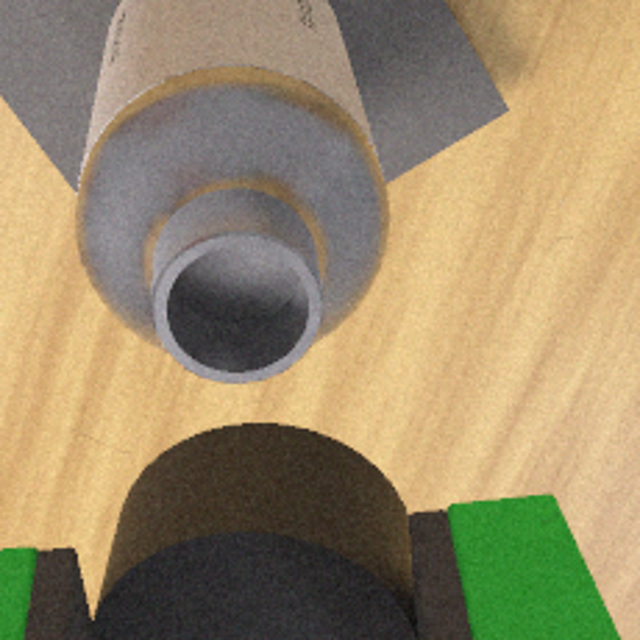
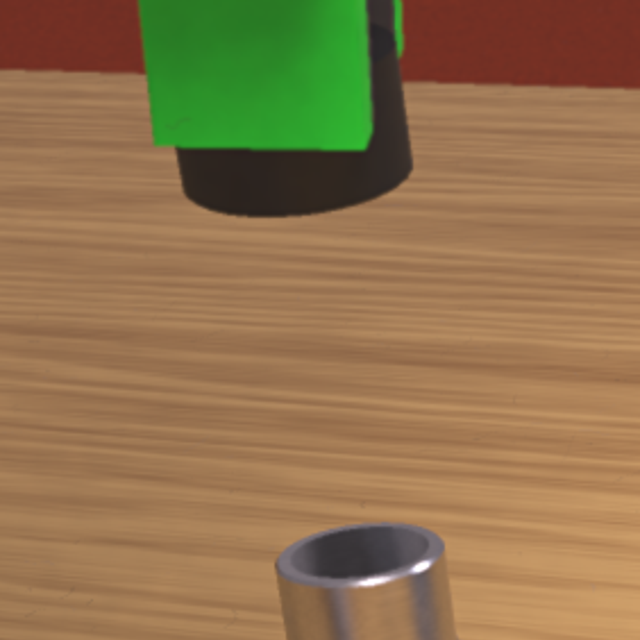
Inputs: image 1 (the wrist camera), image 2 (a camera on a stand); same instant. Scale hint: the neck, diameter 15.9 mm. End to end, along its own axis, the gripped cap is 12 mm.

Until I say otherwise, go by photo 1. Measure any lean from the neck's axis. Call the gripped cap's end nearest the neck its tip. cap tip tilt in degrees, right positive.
6.1
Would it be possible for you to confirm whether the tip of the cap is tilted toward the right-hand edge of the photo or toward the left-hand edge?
It is tilted toward the right-hand edge.
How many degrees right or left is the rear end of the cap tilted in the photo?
6.1° left.
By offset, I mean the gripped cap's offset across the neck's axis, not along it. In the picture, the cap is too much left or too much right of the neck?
Too much right
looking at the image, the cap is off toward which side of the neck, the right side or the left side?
the right side
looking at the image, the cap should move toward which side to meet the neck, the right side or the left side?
the left side
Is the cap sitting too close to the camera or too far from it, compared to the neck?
Too close
